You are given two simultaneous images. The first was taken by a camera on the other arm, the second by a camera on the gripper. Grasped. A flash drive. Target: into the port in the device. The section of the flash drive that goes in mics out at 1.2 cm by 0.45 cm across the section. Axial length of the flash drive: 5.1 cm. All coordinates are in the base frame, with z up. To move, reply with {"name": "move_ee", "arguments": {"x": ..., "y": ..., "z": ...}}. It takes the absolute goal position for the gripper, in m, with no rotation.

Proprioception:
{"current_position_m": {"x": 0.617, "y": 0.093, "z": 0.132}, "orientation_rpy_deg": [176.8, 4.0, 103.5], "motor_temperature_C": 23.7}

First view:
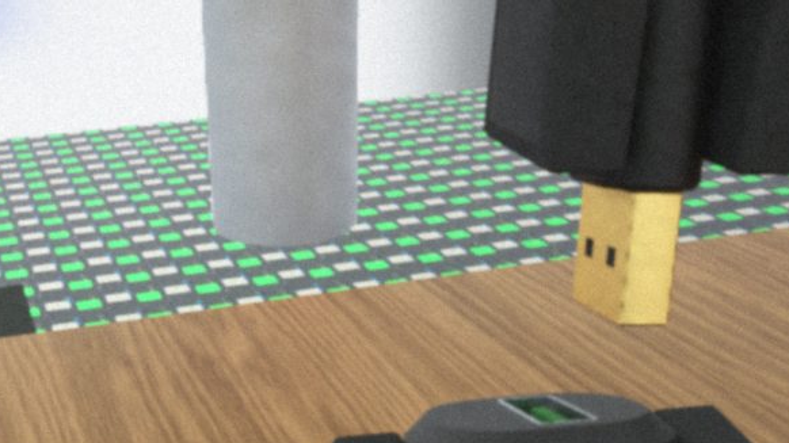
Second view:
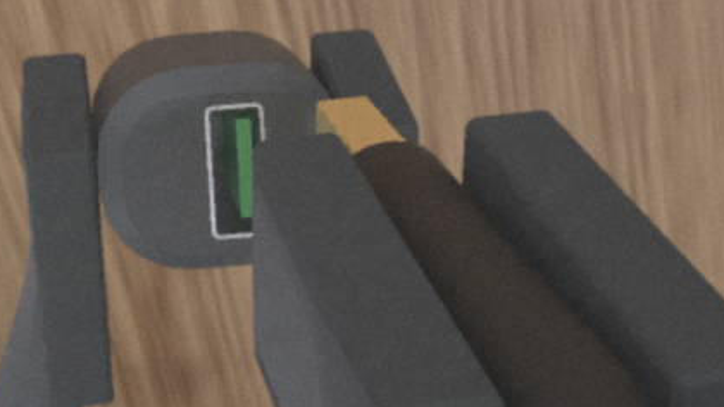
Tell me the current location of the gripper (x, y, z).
{"x": 0.617, "y": 0.093, "z": 0.132}
